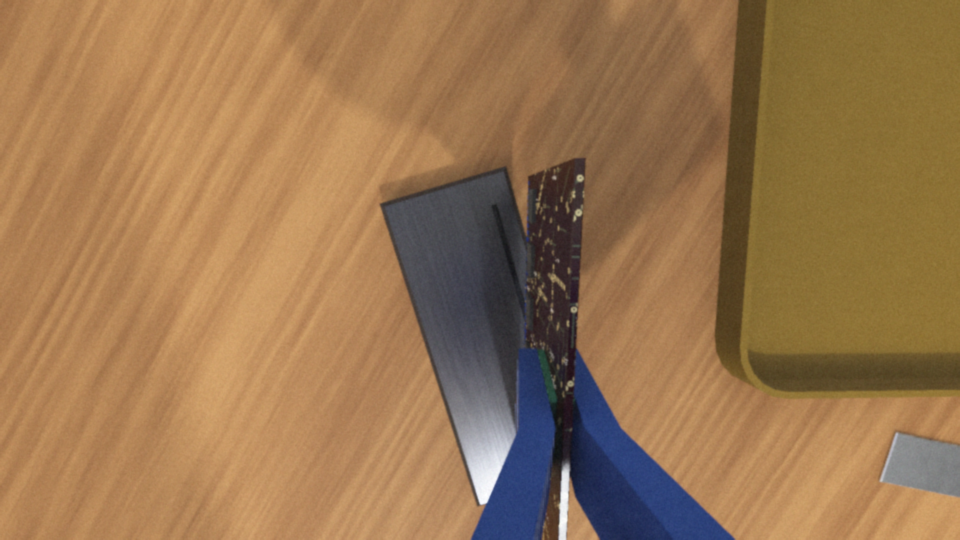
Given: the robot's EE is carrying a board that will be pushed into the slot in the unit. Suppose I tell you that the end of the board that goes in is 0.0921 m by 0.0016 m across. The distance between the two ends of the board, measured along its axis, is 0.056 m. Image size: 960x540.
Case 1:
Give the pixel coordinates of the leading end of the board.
[527, 328]
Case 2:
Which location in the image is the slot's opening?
[532, 336]
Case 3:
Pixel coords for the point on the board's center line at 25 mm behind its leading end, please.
[539, 362]
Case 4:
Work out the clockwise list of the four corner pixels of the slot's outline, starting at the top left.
[492, 211], [498, 209], [568, 452], [563, 454]
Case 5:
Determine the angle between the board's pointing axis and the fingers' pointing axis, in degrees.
12 deg
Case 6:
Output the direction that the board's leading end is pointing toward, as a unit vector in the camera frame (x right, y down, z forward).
[0.00, -0.19, 0.98]
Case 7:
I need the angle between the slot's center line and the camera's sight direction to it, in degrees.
19 deg
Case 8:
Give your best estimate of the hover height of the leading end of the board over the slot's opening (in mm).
11 mm
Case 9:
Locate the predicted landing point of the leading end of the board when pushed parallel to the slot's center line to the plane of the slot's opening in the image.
[521, 320]
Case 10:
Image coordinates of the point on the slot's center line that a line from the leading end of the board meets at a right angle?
[538, 345]
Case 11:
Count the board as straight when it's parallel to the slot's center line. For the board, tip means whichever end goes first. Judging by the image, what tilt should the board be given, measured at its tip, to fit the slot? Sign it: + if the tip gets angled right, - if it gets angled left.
-3°
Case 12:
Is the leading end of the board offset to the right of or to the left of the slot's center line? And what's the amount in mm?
Left, 4 mm
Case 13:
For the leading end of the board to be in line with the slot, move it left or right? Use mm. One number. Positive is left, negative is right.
-4
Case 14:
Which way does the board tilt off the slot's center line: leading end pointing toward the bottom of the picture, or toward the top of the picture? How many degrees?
Up, 5 deg
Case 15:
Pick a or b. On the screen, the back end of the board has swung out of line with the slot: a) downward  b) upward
a
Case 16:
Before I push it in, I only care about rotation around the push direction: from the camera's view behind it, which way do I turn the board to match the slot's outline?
Counterclockwise
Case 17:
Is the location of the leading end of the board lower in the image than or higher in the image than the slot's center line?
Higher
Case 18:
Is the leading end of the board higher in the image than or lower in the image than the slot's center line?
Higher
